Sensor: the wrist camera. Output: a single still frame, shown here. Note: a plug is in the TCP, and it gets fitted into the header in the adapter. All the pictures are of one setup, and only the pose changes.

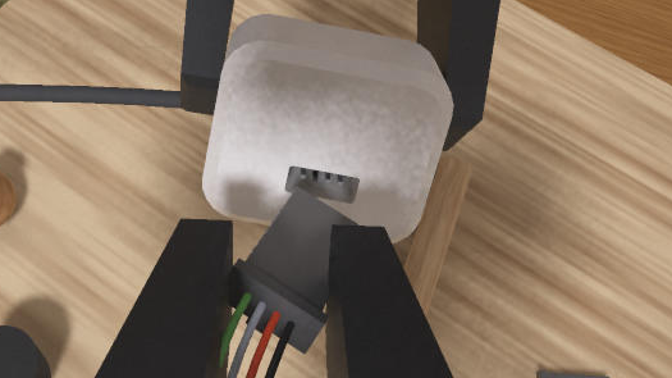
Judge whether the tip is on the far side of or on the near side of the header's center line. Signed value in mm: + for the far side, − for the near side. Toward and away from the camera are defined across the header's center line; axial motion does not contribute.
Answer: 2

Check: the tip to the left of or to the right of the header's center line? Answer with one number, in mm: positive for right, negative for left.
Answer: 0

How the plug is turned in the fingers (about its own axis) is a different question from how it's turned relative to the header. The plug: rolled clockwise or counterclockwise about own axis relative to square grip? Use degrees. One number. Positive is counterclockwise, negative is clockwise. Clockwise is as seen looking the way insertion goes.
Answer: -25.8
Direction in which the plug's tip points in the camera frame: [0.30, -0.24, 0.92]

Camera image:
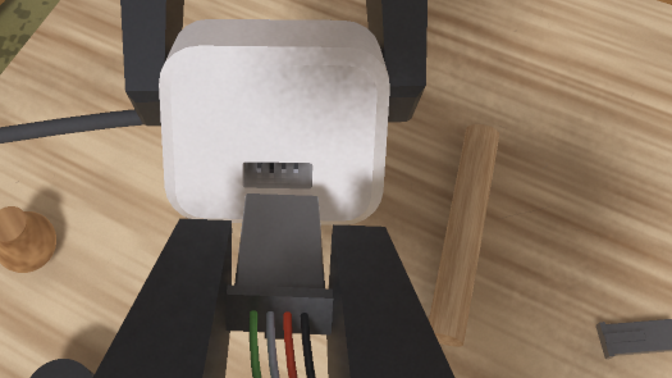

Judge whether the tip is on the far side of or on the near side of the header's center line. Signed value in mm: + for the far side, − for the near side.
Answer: 1

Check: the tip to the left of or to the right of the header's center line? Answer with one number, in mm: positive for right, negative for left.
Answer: 1

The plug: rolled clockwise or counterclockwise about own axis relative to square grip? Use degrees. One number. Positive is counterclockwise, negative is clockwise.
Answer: 0.0
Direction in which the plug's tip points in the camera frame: [0.04, -0.30, 0.95]

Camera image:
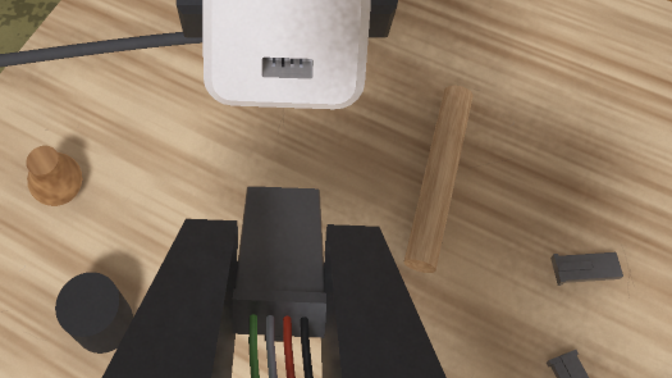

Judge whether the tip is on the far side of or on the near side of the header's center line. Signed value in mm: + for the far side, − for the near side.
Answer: 0

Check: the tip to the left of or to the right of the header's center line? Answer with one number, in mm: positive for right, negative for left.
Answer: 0

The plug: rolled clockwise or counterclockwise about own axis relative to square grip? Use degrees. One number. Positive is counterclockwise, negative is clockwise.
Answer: 0.0
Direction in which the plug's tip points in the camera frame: [0.04, -0.37, 0.93]

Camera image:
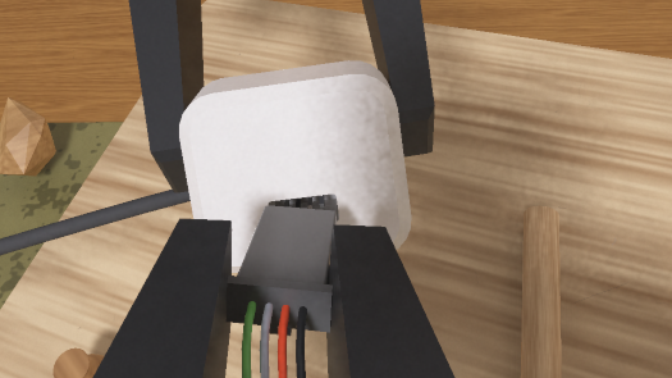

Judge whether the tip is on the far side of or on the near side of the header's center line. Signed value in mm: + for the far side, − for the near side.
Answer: -2

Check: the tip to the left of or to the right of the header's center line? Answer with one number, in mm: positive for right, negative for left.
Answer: 0

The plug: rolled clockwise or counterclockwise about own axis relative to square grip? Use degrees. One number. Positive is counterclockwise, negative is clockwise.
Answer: -0.1
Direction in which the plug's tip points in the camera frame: [0.14, -0.19, 0.97]

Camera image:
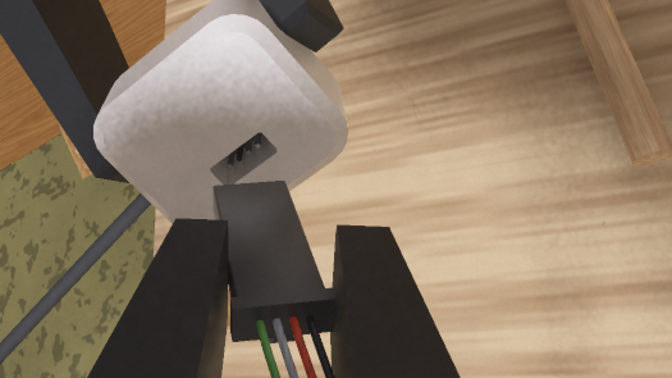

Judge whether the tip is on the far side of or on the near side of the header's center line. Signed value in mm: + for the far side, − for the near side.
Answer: -1

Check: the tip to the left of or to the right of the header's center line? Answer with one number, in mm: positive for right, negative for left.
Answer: 1

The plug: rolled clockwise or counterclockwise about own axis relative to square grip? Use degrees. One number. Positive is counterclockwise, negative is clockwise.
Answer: -0.2
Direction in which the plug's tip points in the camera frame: [-0.17, -0.41, 0.90]

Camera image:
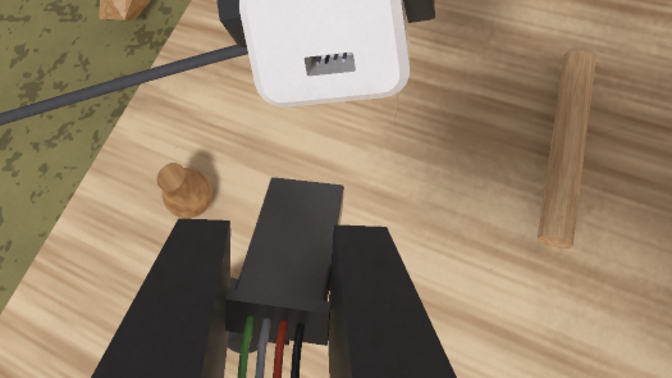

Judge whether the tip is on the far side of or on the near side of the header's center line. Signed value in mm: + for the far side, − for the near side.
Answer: -5

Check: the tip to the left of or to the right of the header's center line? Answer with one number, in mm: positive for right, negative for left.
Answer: 2

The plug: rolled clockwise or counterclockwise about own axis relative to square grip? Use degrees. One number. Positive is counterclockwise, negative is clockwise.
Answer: 0.5
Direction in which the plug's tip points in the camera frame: [0.19, -0.43, 0.88]

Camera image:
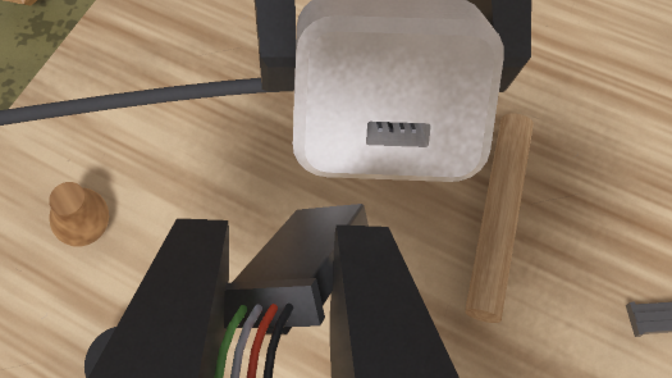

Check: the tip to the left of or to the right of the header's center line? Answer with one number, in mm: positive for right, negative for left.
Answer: -13

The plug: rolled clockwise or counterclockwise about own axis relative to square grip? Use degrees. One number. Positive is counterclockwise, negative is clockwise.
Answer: 15.5
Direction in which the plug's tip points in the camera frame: [0.37, -0.21, 0.91]

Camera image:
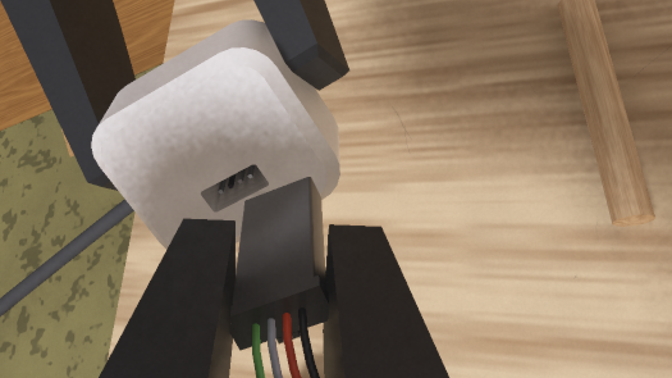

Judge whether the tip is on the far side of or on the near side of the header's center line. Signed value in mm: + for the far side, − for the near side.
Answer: -6

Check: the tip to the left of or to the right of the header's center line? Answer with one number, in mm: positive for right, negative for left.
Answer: 8

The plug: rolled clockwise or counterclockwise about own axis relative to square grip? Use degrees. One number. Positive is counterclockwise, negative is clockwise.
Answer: 25.8
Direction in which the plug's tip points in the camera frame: [0.04, -0.37, 0.93]
